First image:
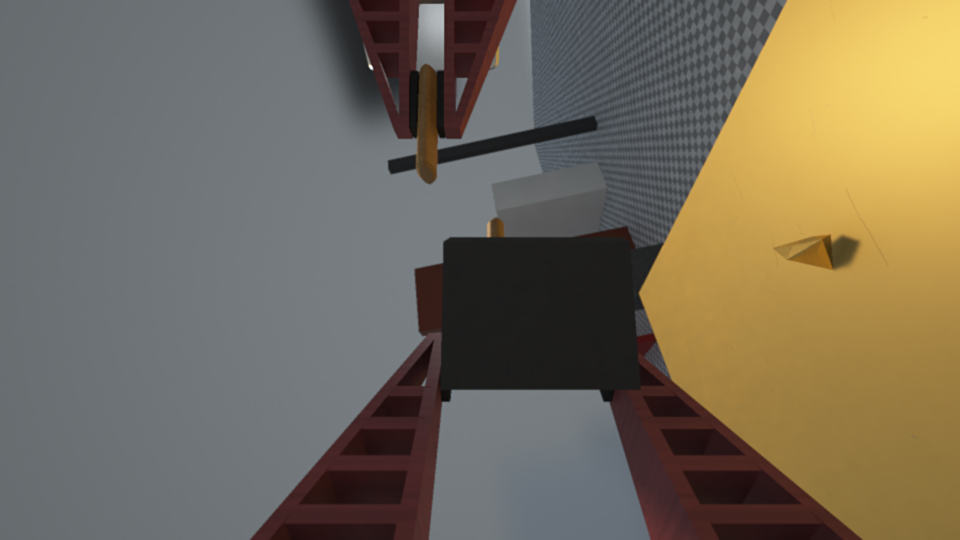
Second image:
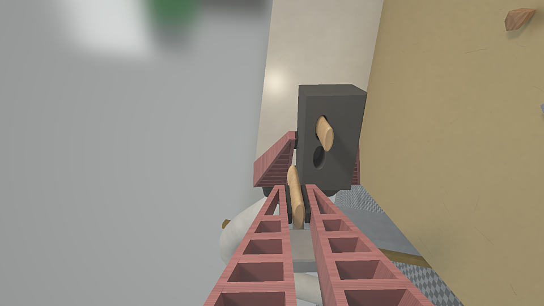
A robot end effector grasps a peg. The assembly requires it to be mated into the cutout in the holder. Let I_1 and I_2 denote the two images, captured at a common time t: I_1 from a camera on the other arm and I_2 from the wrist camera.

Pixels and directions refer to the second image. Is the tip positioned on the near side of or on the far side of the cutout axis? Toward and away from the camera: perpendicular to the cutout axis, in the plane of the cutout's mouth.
Near side

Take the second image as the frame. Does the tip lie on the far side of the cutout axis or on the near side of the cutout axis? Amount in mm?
Near side, 8.8 mm

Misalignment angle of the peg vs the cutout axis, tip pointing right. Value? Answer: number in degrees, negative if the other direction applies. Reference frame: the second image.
0.0

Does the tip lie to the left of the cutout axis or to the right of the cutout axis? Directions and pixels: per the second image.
Left
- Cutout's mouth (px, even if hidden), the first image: (498, 263)
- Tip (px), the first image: (426, 175)
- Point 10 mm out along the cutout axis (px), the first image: (497, 225)
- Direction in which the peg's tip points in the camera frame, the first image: [0.00, 0.98, -0.19]
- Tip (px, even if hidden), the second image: (292, 176)
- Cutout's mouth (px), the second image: (319, 157)
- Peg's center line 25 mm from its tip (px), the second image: (297, 208)
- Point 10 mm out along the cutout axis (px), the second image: (322, 166)
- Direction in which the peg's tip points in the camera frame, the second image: [-0.01, -0.45, 0.89]
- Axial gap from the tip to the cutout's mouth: 25.5 mm
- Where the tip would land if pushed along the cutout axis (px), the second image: (288, 153)
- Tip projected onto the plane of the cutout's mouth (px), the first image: (423, 266)

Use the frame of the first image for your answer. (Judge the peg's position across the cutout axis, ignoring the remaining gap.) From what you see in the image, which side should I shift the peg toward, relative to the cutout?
The right

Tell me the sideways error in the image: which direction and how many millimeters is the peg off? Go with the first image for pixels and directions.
Left, 19.0 mm

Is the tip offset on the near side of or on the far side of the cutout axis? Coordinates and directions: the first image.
Far side

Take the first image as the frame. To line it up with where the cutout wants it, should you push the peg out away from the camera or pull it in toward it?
Pull in
